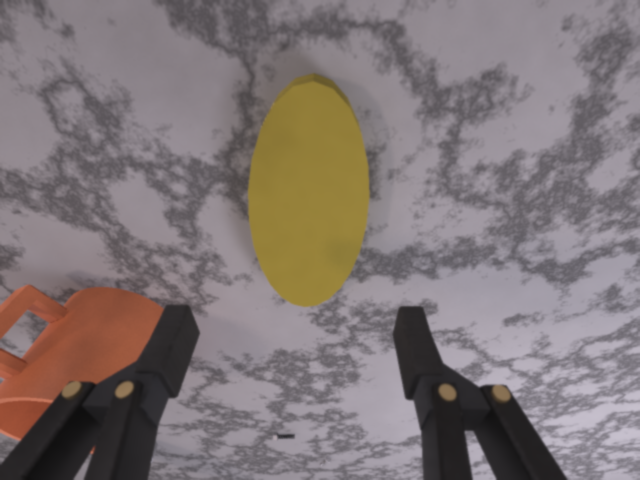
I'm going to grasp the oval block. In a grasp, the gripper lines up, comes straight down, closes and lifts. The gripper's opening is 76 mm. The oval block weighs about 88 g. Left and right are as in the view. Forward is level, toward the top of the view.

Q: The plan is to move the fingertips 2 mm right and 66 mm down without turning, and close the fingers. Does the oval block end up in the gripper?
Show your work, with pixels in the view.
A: Open fingertips: (236, 219) and (376, 220)
Their height above the table: 10 mm
Way in: clear.
The fingers overlap it by 5 mm from their tips.
Width at the pads: 61 mm
Once gripped, the pads press on it head-on.
Weight: about 88 g
Center of mass: (308, 215), 1 mm horizontally from the middle of where it's gripped
The pads can hold that.
Answer: Yes

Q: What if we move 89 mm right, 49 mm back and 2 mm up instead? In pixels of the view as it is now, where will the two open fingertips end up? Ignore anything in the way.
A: (408, 389) and (571, 390)

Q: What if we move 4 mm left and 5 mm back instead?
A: (189, 327) and (383, 329)

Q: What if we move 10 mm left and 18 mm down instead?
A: (184, 284) and (363, 285)

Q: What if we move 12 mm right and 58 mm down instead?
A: (253, 228) and (398, 229)
